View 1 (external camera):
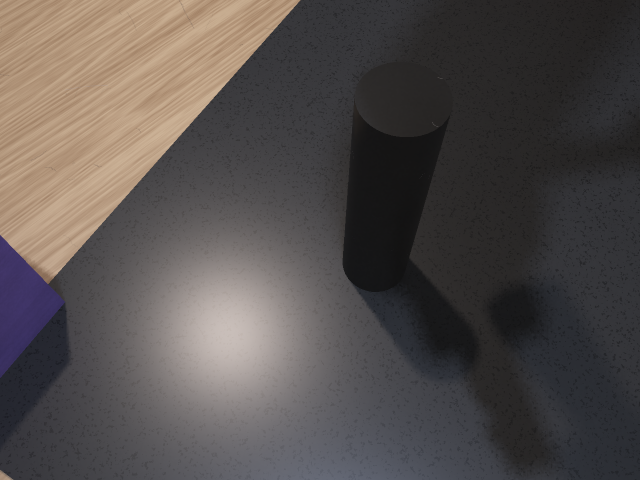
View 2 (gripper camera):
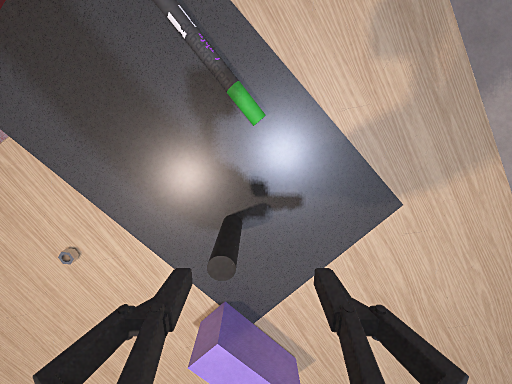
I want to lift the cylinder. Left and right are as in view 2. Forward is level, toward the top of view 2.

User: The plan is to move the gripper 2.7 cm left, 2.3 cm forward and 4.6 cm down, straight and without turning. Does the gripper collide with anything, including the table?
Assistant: No.

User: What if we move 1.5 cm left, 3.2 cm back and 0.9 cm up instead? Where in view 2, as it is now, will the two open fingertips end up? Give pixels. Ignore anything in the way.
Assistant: (167, 330) and (289, 330)

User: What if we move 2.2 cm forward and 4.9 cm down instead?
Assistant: (207, 213) and (300, 214)
